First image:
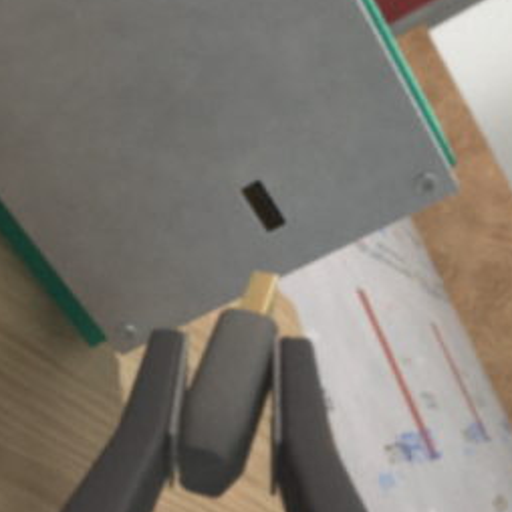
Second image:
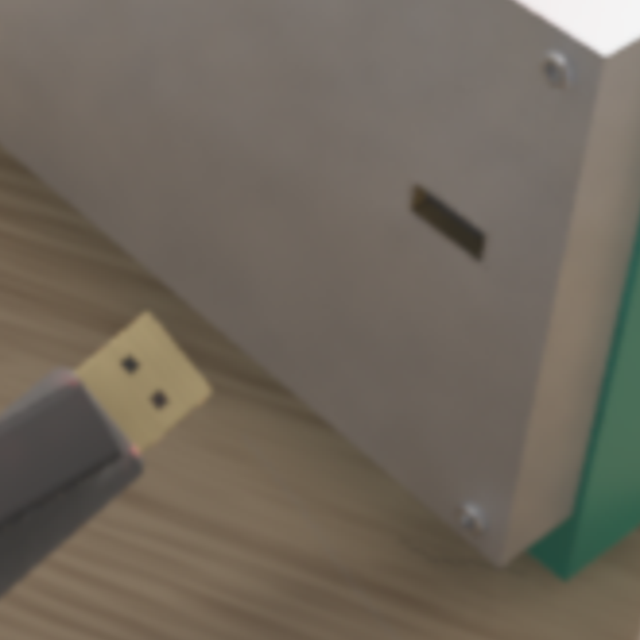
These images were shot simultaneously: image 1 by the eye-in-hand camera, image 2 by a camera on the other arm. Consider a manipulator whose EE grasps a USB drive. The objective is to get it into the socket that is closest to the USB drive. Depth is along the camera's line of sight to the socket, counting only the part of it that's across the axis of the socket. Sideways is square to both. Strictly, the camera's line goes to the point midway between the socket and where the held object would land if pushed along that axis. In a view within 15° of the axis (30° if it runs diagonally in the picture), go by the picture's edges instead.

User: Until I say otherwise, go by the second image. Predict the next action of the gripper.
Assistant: Swing the USB drive's tail end 9° up in the image and 13° towards the camera, pivoting on its tip. Roll it 33° counterclockwise, as seen from its tail end. Move the USB drive 3.2 mm down in the image. Then push it straight in.
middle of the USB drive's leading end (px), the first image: (264, 298)
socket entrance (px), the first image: (263, 206)
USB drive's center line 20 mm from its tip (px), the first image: (236, 375)
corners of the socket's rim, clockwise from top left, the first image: (239, 189), (259, 178), (287, 223), (267, 233)
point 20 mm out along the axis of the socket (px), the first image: (263, 249)
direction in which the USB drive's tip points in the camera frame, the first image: [0.30, -0.57, 0.77]
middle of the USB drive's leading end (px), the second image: (176, 354)
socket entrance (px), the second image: (447, 222)
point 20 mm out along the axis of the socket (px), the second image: (336, 289)
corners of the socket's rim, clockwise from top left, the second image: (414, 181), (486, 234), (481, 263), (410, 210)
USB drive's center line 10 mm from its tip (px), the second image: (112, 408)
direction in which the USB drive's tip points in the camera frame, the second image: [0.73, -0.56, 0.38]
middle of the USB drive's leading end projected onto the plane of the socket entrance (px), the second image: (434, 200)
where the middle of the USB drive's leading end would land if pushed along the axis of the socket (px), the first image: (264, 193)

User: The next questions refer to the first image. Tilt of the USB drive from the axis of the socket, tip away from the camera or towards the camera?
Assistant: towards

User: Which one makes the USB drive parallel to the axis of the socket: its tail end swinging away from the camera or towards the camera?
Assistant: towards

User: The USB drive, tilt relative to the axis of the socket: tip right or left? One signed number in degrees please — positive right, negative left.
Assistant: +13

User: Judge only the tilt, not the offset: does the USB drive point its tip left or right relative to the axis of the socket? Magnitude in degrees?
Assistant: 13° right
